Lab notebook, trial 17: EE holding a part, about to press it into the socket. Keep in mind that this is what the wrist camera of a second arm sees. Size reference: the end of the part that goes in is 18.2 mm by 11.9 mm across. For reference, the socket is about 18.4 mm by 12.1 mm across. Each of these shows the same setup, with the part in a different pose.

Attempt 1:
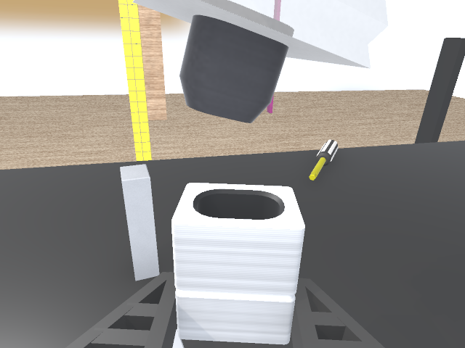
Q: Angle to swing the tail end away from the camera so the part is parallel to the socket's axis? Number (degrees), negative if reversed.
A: -4

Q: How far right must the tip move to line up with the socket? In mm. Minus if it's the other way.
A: 4.4
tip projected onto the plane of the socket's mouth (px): (218, 201)

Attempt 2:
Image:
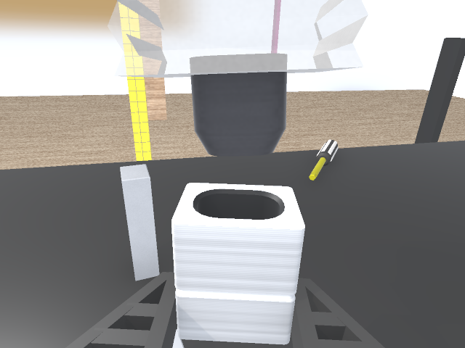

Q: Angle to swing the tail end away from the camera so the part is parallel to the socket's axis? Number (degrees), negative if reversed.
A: -5

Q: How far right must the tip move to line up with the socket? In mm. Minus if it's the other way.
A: 0.0
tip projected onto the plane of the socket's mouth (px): (238, 202)

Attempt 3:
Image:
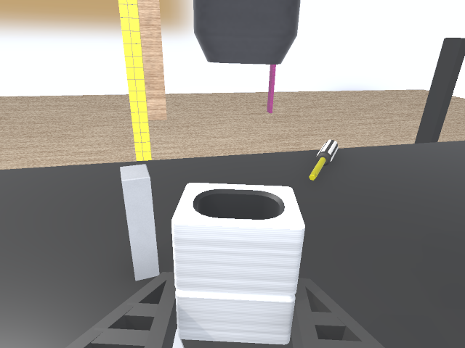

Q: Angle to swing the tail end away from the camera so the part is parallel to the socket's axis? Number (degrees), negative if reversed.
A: 0

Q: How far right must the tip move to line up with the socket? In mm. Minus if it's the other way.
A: 0.0
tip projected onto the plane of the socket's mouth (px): (238, 202)

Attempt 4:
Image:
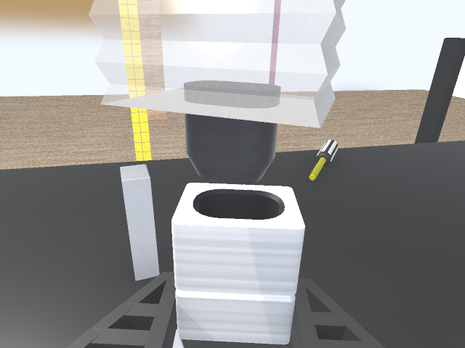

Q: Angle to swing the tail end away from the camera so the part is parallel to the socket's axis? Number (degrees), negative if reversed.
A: 0

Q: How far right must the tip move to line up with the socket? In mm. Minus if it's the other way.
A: 2.2
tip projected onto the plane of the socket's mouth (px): (228, 203)

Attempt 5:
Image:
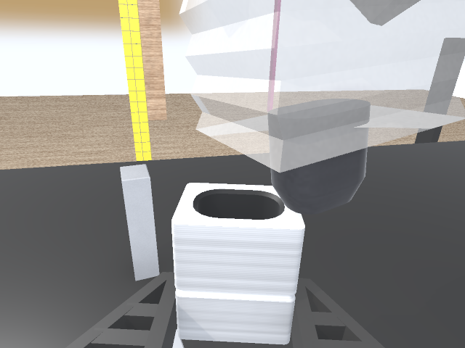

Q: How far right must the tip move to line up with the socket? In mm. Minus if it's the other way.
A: -16.2
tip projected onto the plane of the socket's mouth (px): (314, 218)

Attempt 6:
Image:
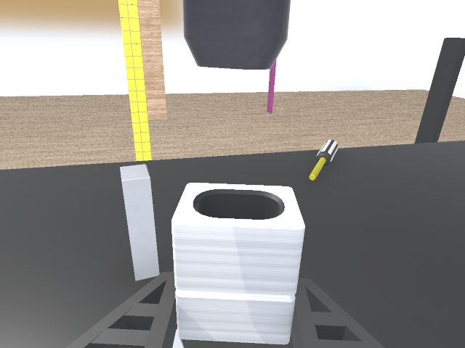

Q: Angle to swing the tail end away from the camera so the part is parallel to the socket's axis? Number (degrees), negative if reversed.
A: 0

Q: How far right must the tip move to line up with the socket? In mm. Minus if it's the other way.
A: 1.9
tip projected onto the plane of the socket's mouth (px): (229, 206)
